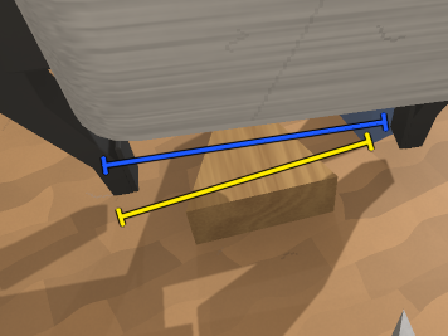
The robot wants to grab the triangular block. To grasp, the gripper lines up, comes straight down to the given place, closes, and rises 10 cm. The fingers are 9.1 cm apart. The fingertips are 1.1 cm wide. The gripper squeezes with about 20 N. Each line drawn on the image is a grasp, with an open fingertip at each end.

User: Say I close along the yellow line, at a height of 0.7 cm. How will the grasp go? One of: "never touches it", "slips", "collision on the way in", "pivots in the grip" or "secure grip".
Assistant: secure grip
